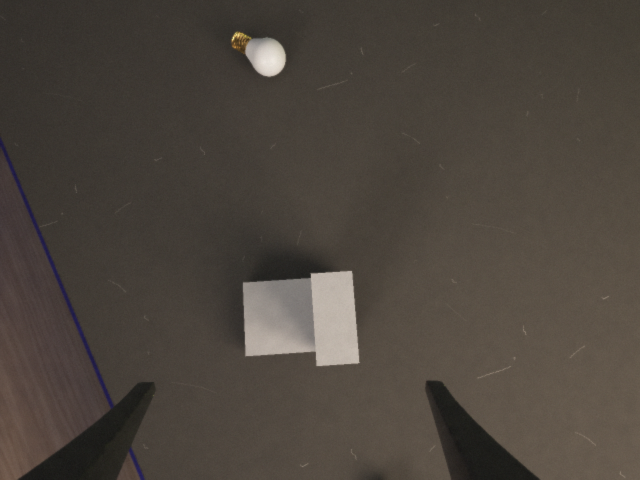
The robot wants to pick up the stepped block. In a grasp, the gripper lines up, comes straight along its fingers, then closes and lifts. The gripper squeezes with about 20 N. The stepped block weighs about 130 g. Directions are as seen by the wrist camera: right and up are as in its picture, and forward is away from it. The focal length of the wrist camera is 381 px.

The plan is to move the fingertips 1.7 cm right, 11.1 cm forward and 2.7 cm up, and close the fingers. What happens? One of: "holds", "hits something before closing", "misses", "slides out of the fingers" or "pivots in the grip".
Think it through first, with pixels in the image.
Open fingertips: (258, 275) and (403, 274)
Their height above the table: 5.8 cm
Way in: clear.
The fingers overlap it by 2.0 cm from their tips.
Width at the pads: 2.4 cm
Once gripped, the pads press on it head-on.
Weight: about 130 g
Center of mass: (314, 314)
The pads can hold that.
Answer: holds

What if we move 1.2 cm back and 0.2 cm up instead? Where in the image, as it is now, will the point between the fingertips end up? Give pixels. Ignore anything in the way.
(287, 395)

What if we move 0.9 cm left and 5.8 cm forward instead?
(280, 340)

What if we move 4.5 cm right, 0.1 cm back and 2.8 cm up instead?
(424, 302)

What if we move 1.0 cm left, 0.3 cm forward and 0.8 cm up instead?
(261, 359)

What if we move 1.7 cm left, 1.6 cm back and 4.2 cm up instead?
(228, 264)

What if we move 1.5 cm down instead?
(290, 429)

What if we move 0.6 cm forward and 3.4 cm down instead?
(291, 476)
